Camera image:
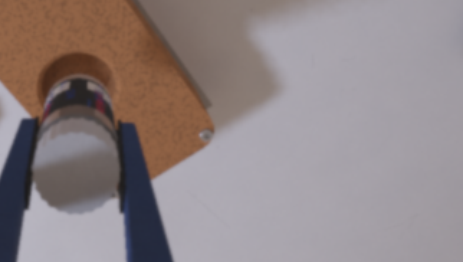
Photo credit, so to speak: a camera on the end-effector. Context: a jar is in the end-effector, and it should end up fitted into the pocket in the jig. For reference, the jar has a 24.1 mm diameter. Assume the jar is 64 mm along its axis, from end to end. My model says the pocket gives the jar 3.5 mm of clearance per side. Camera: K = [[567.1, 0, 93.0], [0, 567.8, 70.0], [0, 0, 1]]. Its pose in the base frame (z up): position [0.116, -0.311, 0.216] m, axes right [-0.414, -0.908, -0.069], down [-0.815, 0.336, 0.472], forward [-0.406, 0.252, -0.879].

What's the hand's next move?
Swing the jar's back end 11° farther from the camera, pivoting on its leading end. Move the jar 6.0 mm farther from the camera. Then push it straight in.
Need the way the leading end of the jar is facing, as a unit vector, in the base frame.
[-0.21, 0.18, -0.96]
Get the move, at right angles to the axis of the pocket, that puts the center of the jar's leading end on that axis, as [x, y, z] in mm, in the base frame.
[-5.7, 2.0, 0.4]
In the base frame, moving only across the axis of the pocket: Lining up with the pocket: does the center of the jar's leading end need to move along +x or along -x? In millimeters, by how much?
5.7 mm -x
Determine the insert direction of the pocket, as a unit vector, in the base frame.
[-0.03, 0.14, -0.99]
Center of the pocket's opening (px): [78, 89]
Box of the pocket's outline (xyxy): [41, 54, 115, 122]
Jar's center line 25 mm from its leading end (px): [78, 126]
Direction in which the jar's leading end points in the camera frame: [-0.01, -0.22, 0.98]
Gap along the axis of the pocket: 26.3 mm
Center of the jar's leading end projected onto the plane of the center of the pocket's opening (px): [77, 76]
